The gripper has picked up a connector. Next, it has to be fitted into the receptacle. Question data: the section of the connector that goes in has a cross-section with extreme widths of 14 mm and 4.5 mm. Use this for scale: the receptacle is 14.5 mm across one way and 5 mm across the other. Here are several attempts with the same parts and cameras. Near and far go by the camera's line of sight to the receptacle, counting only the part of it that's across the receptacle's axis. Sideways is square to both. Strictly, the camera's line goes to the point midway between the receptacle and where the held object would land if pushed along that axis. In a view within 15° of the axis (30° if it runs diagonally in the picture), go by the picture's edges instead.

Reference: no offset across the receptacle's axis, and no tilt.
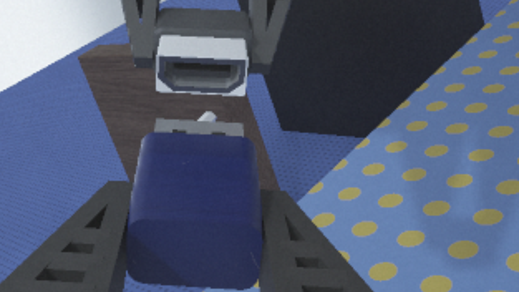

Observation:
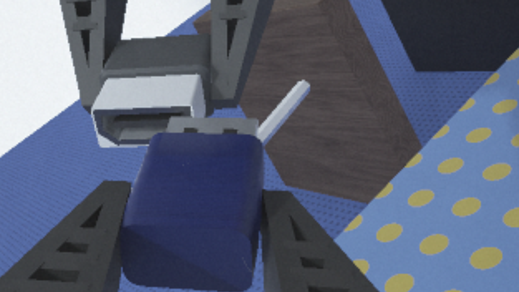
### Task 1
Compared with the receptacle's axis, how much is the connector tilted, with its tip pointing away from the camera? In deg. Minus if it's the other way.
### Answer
2.0
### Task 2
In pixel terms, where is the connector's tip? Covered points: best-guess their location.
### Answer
[214, 128]
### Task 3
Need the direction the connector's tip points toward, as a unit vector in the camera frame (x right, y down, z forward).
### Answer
[0.18, -0.45, 0.88]

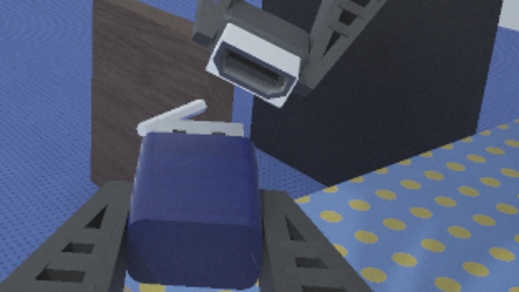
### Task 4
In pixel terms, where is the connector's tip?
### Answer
[198, 132]
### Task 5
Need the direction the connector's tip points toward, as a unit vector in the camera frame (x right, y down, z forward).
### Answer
[0.06, -0.41, 0.91]

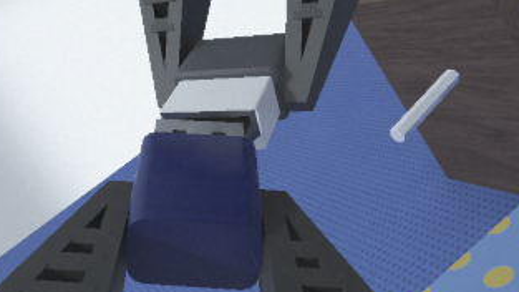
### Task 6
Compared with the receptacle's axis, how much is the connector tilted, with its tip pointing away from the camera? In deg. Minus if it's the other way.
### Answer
14.2
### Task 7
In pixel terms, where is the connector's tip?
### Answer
[198, 132]
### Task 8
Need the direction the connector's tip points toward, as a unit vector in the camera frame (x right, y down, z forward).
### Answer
[0.06, -0.41, 0.91]

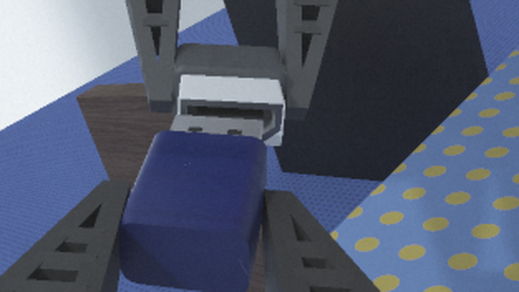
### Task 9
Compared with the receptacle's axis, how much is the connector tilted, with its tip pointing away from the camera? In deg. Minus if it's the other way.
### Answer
-6.2
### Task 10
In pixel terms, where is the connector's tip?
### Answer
[219, 128]
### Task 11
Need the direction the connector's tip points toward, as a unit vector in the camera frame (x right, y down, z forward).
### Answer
[0.21, -0.45, 0.87]

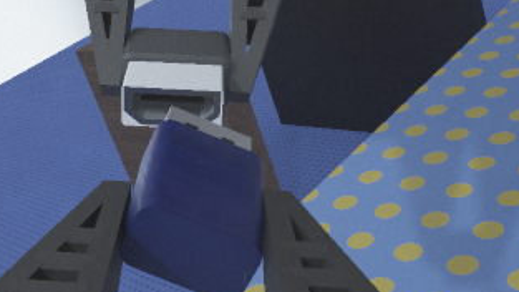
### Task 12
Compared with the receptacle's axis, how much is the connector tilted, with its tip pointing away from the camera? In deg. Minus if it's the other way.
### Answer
0.0
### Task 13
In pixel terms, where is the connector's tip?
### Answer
[206, 131]
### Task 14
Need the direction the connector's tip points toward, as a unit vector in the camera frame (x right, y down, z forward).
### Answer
[0.12, -0.41, 0.90]

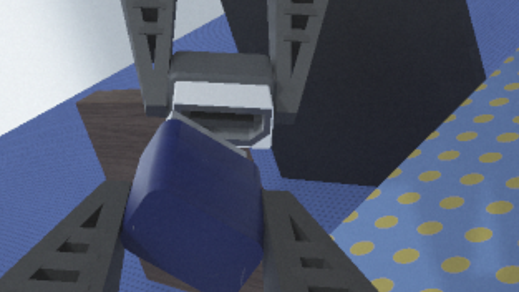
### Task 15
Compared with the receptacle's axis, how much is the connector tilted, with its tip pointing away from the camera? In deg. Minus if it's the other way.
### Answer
1.5
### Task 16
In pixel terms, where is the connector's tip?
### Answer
[202, 140]
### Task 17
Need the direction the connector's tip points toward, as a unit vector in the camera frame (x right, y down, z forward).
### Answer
[0.10, -0.32, 0.94]

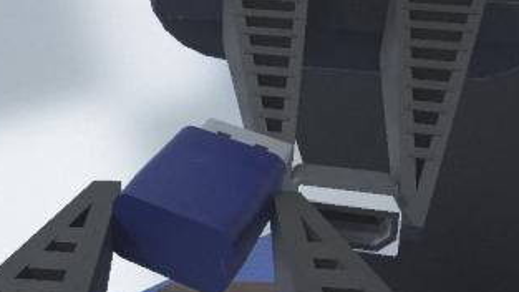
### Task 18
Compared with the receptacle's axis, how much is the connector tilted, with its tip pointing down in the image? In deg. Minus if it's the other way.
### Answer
-15.5
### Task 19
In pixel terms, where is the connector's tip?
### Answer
[248, 142]
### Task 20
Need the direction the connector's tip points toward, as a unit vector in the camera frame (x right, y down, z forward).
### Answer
[0.43, -0.33, 0.84]
